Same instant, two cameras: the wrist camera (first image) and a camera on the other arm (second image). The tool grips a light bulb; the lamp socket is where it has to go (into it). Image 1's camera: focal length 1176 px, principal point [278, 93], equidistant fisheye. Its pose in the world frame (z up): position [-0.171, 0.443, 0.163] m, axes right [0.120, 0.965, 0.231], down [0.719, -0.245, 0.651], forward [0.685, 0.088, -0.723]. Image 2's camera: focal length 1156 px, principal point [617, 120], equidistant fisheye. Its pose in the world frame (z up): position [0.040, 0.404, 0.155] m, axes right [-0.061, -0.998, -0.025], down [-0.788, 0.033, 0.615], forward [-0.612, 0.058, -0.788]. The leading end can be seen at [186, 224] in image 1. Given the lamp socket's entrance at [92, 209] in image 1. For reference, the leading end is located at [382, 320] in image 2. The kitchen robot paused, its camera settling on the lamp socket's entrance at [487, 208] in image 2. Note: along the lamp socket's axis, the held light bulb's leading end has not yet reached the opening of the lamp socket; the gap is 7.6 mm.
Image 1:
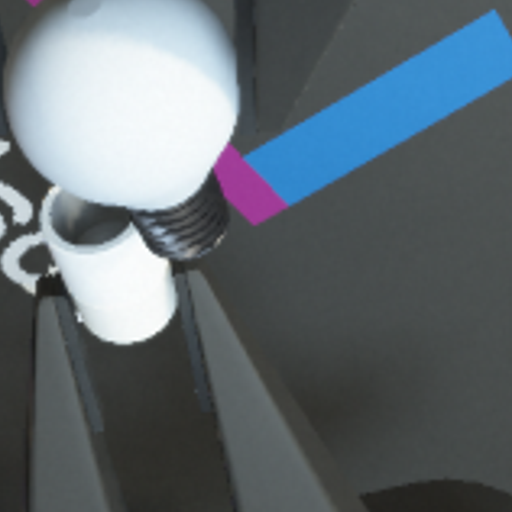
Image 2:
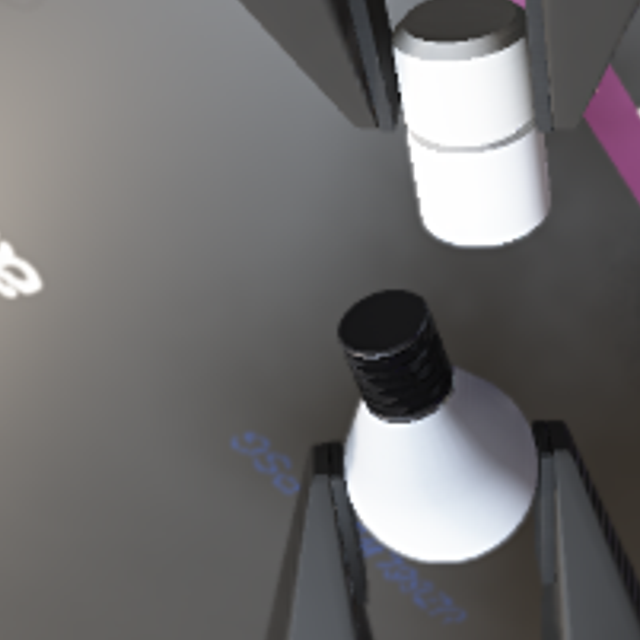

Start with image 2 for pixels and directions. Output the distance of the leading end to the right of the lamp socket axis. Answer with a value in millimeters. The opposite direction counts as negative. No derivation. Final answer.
-15.0
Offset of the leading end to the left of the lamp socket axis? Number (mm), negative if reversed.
15.0
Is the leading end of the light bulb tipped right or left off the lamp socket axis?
Left
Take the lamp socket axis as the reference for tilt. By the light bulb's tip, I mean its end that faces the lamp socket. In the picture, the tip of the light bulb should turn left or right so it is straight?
right
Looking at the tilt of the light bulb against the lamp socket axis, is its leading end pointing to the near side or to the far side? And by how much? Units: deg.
0.4° to the near side
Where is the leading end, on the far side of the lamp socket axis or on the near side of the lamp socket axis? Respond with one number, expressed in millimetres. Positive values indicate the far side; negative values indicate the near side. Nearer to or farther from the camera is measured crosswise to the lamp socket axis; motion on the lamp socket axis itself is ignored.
-8.0
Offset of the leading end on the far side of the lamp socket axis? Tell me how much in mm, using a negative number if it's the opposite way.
-8.0
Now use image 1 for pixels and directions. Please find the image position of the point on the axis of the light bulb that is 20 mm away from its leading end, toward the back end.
[140, 127]
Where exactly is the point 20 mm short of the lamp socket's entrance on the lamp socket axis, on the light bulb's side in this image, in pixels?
[58, 118]
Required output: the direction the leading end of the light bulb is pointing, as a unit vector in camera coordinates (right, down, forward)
[0.20, 0.64, 0.74]
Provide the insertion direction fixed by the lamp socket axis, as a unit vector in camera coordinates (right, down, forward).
[0.09, 0.64, 0.76]
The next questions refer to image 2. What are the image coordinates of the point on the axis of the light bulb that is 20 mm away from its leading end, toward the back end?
[426, 429]
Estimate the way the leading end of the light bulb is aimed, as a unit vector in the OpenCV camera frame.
[-0.16, -0.82, -0.55]
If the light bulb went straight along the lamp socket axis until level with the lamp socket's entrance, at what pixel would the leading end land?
[370, 270]
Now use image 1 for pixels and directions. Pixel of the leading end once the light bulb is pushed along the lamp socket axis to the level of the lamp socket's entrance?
[195, 256]
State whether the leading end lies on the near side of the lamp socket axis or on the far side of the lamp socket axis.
Near side
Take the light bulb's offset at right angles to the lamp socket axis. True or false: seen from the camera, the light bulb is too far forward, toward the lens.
True
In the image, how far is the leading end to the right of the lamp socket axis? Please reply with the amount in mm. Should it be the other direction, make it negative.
11.1
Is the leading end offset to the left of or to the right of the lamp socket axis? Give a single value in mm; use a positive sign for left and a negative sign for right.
-11.1
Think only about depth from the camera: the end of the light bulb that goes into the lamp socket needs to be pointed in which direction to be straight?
Away from the camera
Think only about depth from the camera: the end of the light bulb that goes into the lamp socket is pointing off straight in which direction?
Toward the camera
